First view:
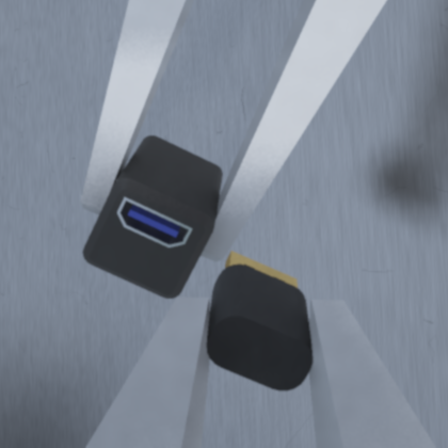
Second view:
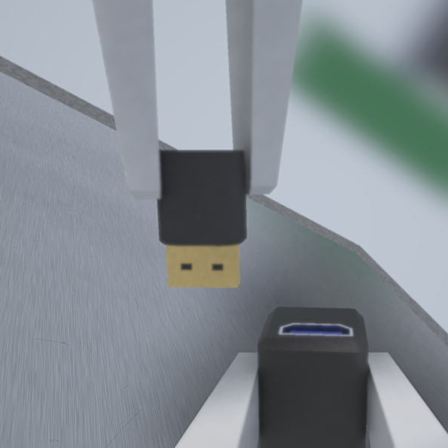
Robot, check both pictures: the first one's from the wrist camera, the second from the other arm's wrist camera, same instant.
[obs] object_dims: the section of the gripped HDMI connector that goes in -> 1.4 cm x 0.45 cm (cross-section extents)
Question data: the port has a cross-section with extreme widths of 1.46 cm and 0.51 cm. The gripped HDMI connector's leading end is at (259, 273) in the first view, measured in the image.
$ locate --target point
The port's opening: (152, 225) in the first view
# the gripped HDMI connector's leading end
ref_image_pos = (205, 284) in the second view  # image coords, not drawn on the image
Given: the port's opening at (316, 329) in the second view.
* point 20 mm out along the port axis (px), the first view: (135, 268)
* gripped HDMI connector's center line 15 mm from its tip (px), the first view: (259, 313)
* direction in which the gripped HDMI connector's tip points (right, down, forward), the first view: [0.02, -0.24, 0.97]
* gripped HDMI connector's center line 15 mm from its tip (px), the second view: (202, 211)
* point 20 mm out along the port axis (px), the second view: (316, 238)
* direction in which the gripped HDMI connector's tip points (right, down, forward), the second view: [0.00, 0.99, 0.17]
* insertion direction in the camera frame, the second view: [0.00, 0.99, 0.17]
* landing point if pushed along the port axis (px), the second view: (207, 336)
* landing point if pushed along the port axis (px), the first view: (259, 249)
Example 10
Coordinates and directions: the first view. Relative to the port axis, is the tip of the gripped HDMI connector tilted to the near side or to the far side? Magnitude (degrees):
0.0°
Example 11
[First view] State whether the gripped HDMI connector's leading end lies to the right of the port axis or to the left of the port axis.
right
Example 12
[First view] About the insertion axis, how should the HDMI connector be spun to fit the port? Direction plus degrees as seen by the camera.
CW 1.7°
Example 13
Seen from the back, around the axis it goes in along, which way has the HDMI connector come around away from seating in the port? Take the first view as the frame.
Counterclockwise
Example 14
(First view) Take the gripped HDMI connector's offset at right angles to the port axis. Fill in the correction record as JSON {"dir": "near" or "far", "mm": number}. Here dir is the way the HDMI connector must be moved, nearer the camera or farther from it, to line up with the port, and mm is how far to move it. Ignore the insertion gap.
{"dir": "near", "mm": 1.0}
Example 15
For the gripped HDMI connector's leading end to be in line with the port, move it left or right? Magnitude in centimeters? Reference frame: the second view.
right, 2.29 cm
